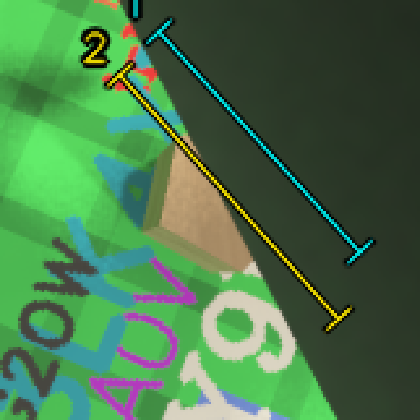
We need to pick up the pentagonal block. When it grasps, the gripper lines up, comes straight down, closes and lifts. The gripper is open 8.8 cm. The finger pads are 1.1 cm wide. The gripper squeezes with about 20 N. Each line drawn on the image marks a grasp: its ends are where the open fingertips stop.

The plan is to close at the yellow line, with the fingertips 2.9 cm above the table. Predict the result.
It's held firmly, and lifts cleanly.
